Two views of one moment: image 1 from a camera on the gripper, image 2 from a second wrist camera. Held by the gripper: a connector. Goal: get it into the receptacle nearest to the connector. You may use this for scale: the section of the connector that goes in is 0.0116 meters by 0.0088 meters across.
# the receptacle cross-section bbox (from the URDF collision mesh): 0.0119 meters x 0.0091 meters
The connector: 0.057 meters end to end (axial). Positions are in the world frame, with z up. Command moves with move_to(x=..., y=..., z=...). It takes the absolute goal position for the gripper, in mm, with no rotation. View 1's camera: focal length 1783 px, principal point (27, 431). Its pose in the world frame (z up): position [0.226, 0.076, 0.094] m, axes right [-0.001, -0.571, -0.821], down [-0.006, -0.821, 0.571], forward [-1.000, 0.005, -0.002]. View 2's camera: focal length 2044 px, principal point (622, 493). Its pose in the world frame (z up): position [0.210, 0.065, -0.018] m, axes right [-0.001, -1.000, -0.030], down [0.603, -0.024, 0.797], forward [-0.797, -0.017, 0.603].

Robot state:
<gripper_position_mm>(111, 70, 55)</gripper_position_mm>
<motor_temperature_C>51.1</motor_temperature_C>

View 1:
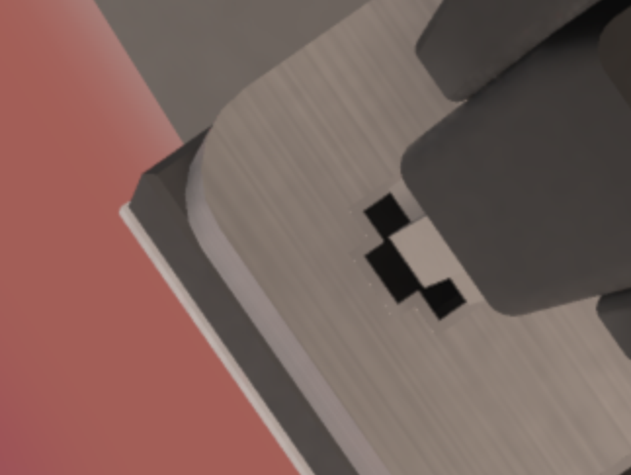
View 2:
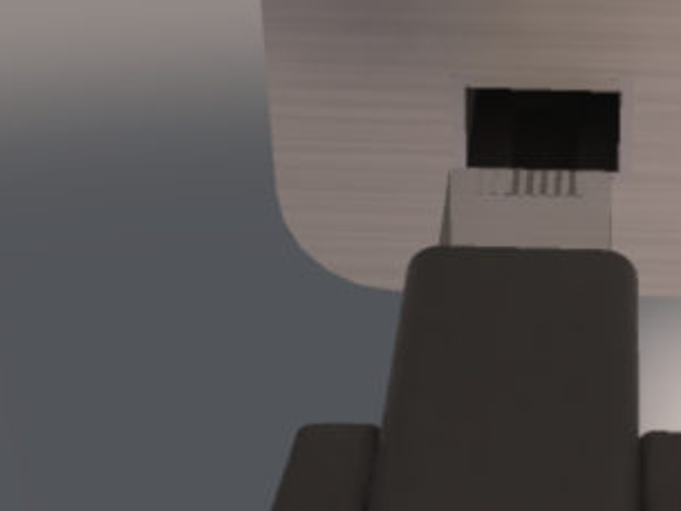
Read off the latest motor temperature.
51.1 C
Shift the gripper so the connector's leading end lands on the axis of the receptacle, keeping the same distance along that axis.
move_to(x=111, y=70, z=55)
